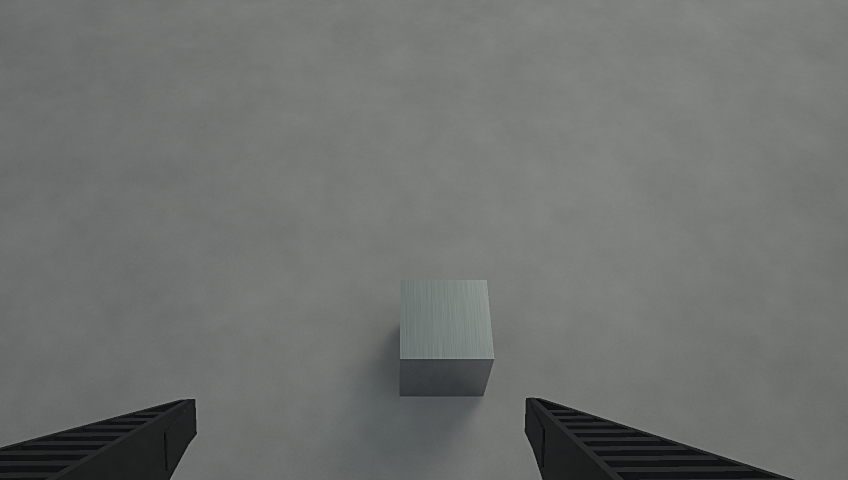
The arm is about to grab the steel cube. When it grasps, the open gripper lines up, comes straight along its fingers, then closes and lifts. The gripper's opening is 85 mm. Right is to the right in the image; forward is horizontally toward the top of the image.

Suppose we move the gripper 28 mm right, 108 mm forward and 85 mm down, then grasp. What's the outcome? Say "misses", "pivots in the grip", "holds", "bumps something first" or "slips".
misses

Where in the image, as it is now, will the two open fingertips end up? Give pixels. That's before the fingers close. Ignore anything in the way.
(355, 264) and (527, 264)

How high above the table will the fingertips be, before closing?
57 mm

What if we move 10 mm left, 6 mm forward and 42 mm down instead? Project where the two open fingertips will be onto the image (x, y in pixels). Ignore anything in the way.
(207, 447) and (471, 445)

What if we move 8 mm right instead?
(228, 417) and (556, 415)

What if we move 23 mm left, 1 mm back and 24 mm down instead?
(139, 450) and (434, 448)

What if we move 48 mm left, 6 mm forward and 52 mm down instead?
(98, 455) and (355, 453)

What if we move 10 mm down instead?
(206, 430) and (518, 428)
